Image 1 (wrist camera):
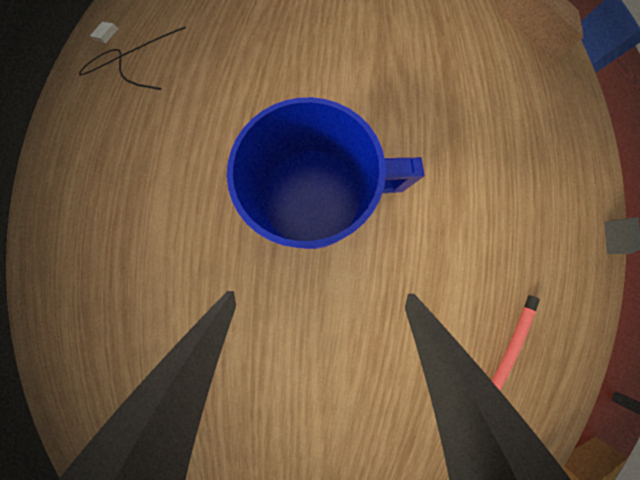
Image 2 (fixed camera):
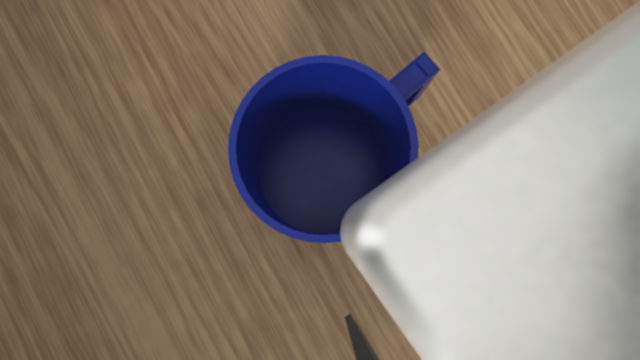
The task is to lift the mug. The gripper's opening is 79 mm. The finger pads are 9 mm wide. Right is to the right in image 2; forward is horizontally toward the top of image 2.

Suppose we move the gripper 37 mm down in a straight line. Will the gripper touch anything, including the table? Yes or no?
No
